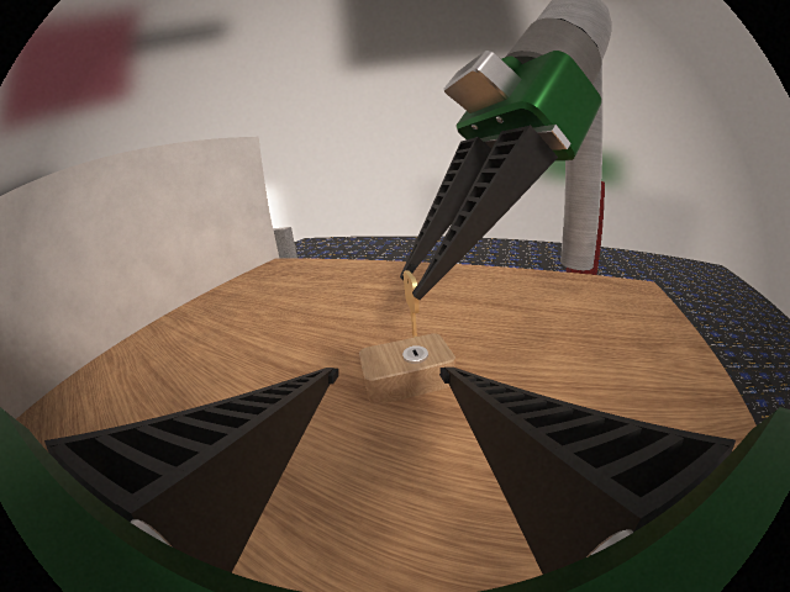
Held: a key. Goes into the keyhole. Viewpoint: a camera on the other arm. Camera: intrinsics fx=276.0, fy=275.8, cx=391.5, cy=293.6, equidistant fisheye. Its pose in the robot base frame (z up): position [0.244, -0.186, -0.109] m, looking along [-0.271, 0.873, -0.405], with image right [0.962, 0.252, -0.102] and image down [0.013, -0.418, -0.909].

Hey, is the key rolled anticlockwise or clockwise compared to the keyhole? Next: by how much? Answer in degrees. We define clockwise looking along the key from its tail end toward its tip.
Hard to tell from this view: probably between 30° clockwise and 20° anticlockwise. I'd look again from closer, or from another side.

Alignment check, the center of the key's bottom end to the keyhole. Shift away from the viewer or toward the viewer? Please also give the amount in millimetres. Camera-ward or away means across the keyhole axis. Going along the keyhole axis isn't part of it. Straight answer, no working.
0.1 mm toward

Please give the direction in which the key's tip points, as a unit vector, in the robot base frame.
[0.00, 0.00, -1.00]

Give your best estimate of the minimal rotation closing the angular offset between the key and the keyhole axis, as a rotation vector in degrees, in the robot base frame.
[0, 0, 0]

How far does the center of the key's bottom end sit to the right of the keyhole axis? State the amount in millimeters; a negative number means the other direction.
0.3

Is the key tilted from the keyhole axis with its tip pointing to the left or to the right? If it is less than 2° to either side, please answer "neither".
neither

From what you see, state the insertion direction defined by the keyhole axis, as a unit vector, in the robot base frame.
[0.00, 0.00, -1.00]

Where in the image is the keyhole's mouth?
[415, 352]

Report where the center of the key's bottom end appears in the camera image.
[414, 336]

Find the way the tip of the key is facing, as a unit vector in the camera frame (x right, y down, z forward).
[0.10, 0.91, 0.41]

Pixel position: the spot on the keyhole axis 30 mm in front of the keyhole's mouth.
[412, 320]

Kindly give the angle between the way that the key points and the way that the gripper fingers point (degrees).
39

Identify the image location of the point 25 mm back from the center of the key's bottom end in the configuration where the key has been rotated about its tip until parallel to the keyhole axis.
[412, 308]

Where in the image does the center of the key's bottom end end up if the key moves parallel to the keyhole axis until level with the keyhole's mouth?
[415, 352]
